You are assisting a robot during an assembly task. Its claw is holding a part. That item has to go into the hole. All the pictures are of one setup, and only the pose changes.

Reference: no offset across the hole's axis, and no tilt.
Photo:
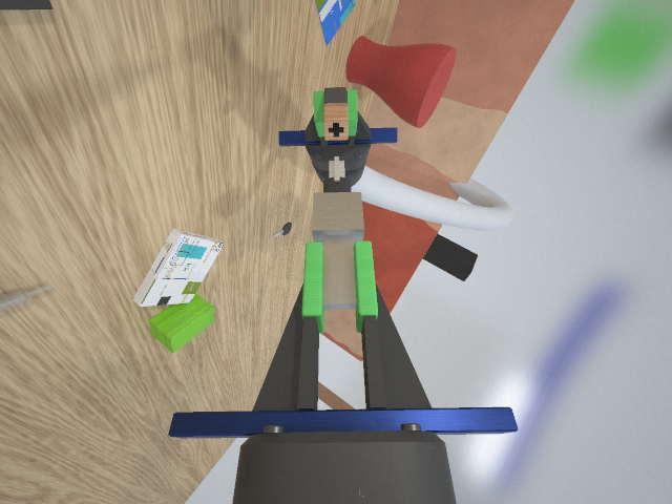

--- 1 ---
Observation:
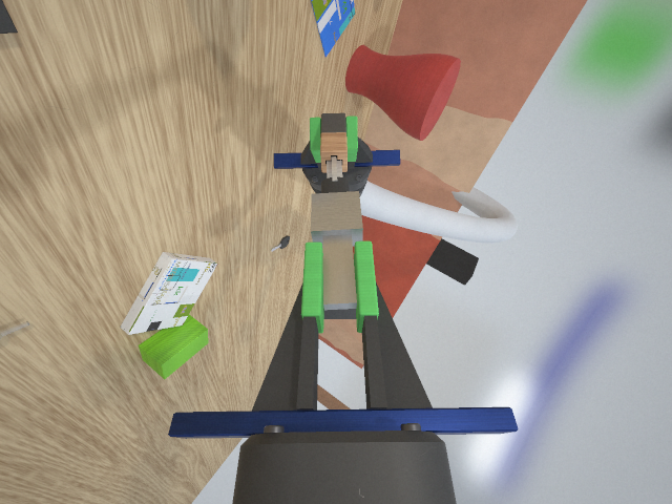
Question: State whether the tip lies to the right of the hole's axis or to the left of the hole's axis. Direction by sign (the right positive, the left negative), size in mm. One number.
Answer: 0.0

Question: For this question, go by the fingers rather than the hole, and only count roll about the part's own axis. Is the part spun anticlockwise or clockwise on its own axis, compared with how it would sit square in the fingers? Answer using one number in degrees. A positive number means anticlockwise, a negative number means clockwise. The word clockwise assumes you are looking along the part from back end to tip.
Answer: +1.8

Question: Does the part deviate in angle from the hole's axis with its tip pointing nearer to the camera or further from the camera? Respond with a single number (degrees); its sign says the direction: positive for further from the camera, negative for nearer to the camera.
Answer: +0.1

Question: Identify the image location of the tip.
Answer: [334, 162]

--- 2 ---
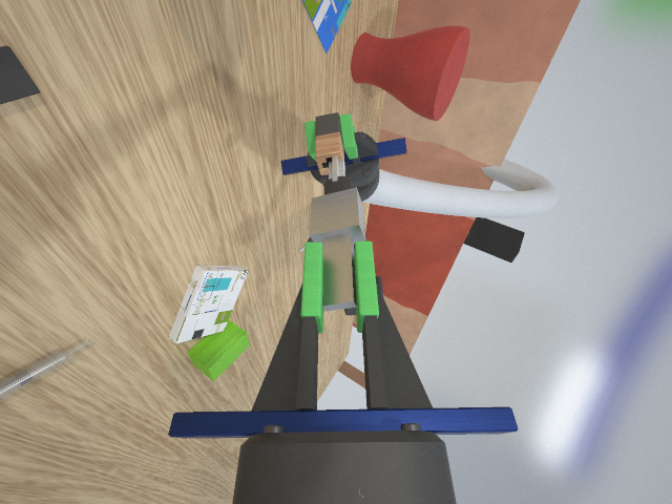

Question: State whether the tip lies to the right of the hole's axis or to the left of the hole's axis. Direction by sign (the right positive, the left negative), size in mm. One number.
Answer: +3.2

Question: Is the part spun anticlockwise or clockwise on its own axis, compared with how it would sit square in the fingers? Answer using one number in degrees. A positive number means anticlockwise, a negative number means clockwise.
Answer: +16.6

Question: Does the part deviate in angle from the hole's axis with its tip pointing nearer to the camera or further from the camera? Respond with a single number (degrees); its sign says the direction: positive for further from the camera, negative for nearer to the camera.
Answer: +1.2

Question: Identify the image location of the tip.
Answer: [336, 162]

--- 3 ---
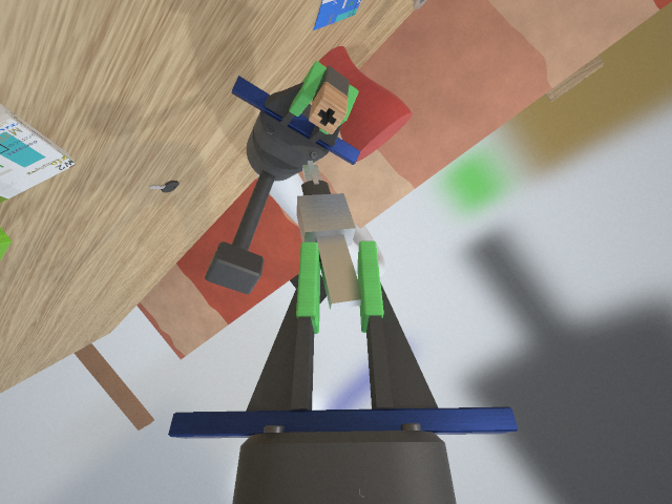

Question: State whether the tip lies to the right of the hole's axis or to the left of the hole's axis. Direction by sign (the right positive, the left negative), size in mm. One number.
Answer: -4.4

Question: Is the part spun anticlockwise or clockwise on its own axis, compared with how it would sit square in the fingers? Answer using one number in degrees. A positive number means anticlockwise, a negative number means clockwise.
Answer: -8.7

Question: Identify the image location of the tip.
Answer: [309, 166]

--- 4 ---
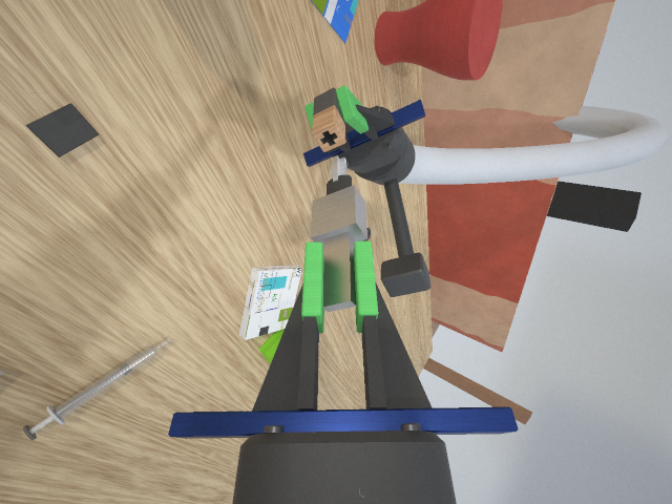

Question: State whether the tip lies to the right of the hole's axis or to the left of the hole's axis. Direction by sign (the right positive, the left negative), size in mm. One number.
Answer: +5.1

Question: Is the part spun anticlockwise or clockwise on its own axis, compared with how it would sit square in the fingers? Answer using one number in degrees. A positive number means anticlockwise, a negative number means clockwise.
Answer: +27.0

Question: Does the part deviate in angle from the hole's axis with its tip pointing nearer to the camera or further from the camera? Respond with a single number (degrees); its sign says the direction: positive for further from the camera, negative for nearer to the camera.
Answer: -0.3

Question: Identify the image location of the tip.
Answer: [338, 161]

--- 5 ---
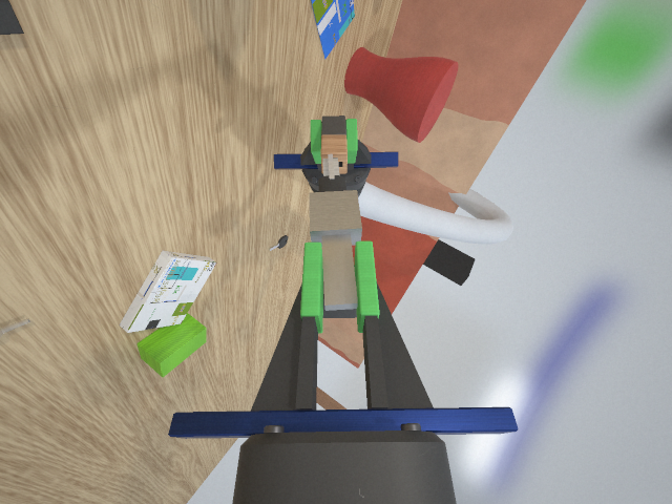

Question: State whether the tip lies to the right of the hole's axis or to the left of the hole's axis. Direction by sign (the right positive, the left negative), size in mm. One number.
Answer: -2.0

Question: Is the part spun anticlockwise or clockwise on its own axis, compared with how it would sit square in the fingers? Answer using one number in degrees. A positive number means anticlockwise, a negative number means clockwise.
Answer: 0.0

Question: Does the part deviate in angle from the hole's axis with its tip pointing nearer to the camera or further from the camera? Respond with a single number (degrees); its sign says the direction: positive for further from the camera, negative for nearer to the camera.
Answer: -1.6

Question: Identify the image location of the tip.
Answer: [330, 159]

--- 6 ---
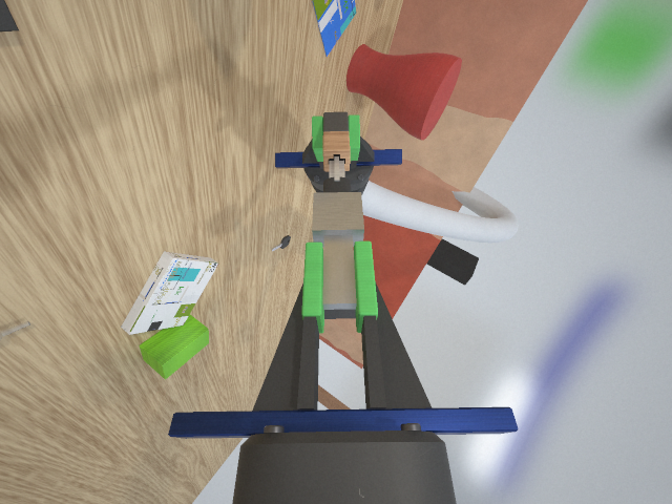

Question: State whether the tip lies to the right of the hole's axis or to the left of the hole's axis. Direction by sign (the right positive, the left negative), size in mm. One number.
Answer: 0.0

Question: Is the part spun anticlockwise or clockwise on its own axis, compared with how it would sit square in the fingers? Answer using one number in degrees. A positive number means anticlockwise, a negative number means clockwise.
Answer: 0.0

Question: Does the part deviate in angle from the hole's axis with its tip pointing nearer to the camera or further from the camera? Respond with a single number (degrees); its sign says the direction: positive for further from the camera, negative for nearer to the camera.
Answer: 0.0

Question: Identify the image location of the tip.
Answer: [336, 162]

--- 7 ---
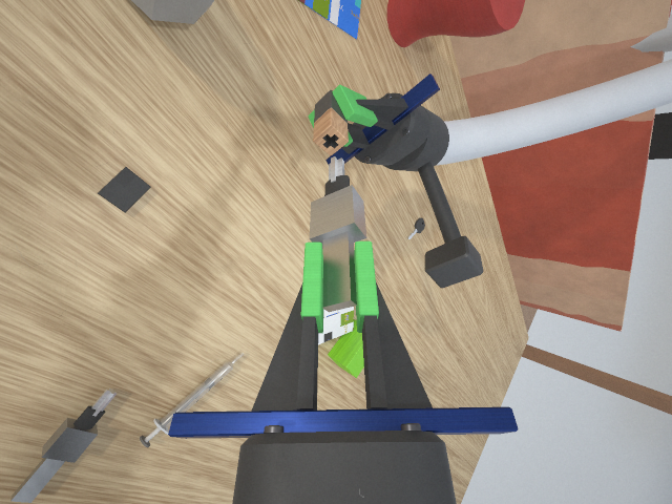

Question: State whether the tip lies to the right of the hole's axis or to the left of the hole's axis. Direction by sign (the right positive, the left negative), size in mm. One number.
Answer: +2.8

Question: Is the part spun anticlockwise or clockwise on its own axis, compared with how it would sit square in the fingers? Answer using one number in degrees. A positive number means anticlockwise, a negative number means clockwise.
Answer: +28.4

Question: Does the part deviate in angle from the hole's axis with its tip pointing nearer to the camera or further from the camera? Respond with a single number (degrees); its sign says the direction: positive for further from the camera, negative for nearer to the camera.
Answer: 0.0

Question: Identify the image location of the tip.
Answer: [336, 162]
